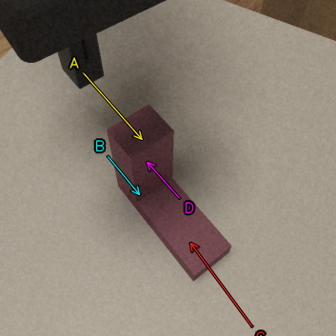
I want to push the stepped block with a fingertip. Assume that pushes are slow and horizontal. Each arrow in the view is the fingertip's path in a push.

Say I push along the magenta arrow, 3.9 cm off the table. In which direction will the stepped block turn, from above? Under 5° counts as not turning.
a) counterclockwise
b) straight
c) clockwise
b
